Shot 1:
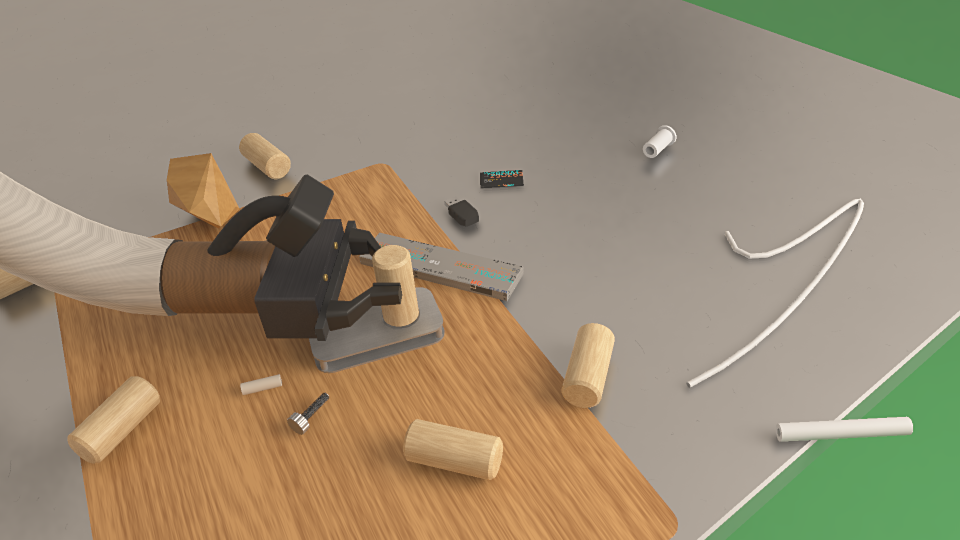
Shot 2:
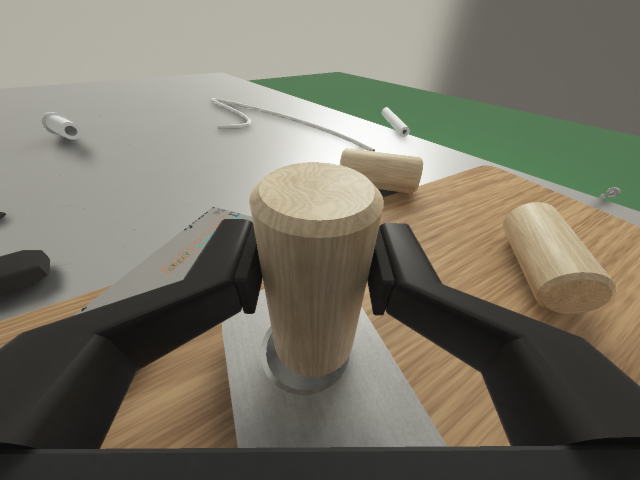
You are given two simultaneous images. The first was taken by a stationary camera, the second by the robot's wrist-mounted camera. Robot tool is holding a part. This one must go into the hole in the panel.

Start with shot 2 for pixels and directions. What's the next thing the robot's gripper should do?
Shift the part 2.7 mm left and 1.6 mm closer to the camera. Then slide it straight in.
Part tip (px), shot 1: (401, 315)
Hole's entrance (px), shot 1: (399, 315)
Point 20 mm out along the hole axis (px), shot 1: (396, 294)
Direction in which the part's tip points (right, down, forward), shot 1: [0.06, 0.76, 0.65]
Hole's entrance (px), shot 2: (305, 346)
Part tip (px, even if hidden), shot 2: (313, 338)
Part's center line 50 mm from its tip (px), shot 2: (316, 216)
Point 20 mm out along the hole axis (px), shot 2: (305, 311)
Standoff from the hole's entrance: 1.9 mm
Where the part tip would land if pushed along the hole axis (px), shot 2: (313, 341)
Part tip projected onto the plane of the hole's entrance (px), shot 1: (401, 317)
